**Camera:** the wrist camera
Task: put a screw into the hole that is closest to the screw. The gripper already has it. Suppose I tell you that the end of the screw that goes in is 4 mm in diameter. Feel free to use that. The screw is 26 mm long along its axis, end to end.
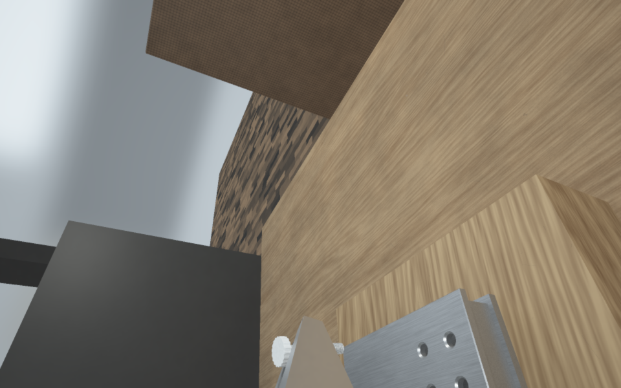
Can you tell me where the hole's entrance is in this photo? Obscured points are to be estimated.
(422, 350)
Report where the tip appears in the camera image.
(341, 348)
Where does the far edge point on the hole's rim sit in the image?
(418, 349)
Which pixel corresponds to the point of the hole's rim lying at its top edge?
(422, 343)
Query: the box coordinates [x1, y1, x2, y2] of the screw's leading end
[338, 342, 344, 354]
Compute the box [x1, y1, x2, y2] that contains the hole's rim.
[418, 343, 426, 356]
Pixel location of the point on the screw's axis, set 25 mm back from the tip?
(281, 351)
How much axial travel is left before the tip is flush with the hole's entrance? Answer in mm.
40.4 mm
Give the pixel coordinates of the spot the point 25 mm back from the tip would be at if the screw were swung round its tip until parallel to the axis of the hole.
(279, 342)
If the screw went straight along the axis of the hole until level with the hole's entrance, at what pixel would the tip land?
(425, 356)
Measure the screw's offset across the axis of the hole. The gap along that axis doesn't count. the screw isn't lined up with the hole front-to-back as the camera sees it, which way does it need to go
back, away from the camera
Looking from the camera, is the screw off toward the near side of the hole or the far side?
Near side
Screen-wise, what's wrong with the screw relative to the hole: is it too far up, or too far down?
It's too far down on the screen.
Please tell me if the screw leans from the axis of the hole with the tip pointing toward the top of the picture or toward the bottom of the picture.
up
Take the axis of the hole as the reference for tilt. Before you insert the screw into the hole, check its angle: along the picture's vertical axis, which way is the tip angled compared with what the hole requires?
Up
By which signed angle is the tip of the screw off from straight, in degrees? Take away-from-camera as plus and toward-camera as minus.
+6°
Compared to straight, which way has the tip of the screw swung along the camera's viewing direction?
Away from the camera
